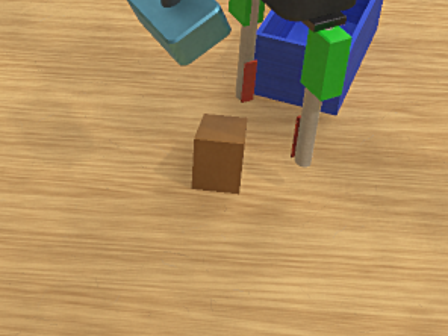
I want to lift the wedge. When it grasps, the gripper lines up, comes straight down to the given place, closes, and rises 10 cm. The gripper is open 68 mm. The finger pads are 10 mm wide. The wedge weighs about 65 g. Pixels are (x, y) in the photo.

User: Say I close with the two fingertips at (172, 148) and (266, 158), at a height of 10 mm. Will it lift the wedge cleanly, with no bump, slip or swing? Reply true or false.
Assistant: true
